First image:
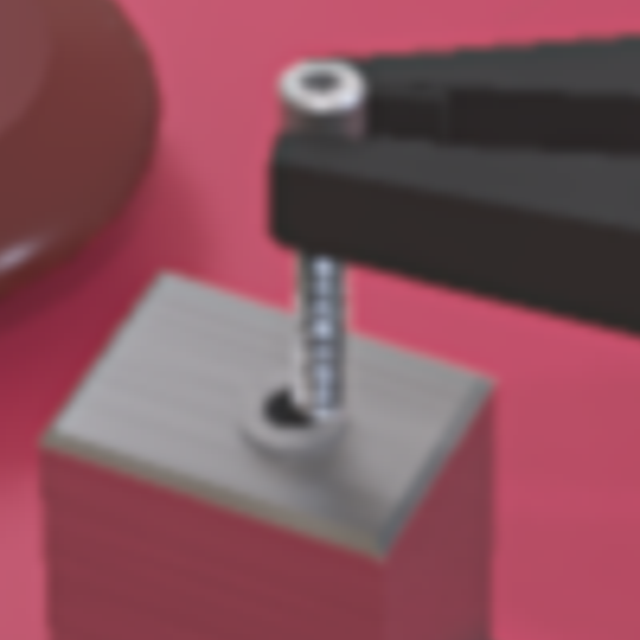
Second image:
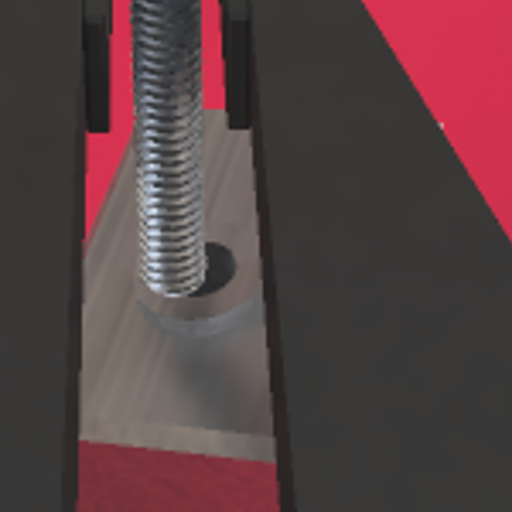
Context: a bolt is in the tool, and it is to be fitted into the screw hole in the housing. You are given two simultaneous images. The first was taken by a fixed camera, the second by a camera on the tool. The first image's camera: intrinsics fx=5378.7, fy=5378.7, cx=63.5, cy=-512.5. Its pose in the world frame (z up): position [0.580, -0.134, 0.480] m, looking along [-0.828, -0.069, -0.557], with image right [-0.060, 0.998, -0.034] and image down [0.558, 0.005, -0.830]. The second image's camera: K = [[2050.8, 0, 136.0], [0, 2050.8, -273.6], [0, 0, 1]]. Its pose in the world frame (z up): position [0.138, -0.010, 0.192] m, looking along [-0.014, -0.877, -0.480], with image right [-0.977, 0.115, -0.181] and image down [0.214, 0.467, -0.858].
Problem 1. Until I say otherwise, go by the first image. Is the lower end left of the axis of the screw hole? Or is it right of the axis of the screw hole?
right

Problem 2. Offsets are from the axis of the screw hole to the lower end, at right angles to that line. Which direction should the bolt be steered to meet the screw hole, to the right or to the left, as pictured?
It should be steered to the left.

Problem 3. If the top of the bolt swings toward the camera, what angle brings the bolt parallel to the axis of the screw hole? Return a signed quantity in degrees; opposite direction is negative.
9

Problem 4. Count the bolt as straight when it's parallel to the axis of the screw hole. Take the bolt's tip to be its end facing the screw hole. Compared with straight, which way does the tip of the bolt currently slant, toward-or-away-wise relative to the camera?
Toward the camera

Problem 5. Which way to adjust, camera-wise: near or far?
Far.
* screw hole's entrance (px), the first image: (291, 408)
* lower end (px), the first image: (321, 403)
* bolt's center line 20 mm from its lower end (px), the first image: (321, 250)
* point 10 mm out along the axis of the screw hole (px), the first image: (290, 342)
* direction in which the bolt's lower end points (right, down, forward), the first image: [0.02, 0.91, 0.42]
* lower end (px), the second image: (172, 275)
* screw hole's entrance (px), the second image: (199, 268)
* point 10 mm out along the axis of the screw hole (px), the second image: (180, 185)
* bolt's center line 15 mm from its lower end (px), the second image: (169, 141)
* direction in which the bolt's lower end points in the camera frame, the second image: [0.03, 0.88, 0.48]
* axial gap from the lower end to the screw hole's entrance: 3 mm
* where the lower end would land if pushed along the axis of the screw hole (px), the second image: (178, 301)
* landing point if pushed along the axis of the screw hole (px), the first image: (321, 424)
